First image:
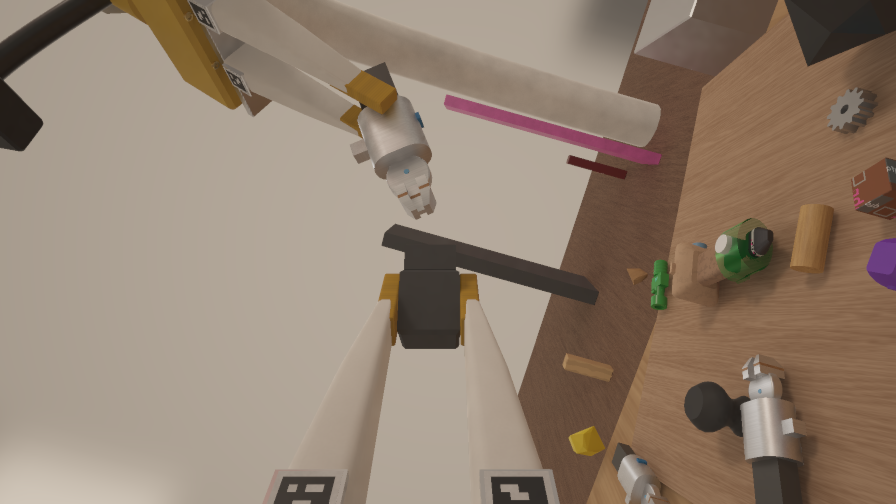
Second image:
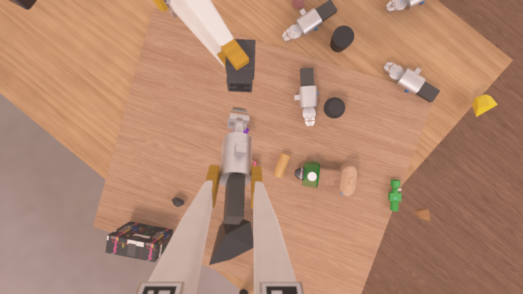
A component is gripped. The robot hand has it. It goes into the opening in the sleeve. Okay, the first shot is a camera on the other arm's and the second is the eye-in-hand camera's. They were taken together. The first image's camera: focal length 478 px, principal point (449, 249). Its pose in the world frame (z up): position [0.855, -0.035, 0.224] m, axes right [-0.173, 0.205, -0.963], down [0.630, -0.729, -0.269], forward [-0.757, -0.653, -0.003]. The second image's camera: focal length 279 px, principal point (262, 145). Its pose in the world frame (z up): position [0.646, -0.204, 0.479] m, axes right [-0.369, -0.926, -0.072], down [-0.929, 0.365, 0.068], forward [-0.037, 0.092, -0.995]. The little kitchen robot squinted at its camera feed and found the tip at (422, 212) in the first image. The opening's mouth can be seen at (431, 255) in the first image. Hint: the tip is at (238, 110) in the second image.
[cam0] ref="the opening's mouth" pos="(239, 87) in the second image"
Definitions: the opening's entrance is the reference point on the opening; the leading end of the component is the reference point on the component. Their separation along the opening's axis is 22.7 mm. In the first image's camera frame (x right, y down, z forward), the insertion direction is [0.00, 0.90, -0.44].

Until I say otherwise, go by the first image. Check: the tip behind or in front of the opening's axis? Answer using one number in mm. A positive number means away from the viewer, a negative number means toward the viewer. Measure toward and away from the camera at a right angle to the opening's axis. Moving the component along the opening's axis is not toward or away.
0.0
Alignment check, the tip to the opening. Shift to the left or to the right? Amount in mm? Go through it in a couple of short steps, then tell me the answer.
Tip at (422, 212), opening at (431, 255)
Gap along the axis ≈ 22.7 mm
Pushed straight in, it lands at (421, 255)
Its miss has a component of 10.2 px to the left
Scale that way ≈ 2.2 px/mm
Offset = 10.2 / 2.2 = 4.6 mm
Answer: right, 4.6 mm
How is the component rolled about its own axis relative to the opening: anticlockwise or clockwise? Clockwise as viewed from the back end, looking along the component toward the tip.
clockwise
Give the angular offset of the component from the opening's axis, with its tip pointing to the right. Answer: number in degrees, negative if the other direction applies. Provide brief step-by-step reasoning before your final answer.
Tip at (422, 212)
50 mm back along its center line: (392, 134)
If it were straight, that would be at (424, 129)
The difference has a component of 31.9 px to the left
At about 1.92 px/mm, that's 31.9 / 1.92 = 16.6 mm
Its back end leans asin(16.6 / 50) = 19° that way, so its tip points to the right
Answer: +19
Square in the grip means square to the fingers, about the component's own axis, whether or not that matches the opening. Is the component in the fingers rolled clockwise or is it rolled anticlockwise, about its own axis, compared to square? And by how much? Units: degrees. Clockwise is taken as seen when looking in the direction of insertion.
clockwise, 11°
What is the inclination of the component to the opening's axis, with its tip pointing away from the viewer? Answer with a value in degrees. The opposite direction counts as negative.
-1
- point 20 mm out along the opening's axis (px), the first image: (432, 217)
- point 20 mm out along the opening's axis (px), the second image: (239, 109)
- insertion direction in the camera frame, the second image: [0.02, -0.98, 0.17]
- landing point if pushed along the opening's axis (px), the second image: (239, 85)
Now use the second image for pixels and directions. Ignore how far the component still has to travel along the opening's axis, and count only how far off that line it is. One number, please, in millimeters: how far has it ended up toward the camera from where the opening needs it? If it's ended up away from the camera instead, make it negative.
+4.6 mm
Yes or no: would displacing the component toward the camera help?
No
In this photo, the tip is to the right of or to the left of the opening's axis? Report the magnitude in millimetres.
left, 0.4 mm
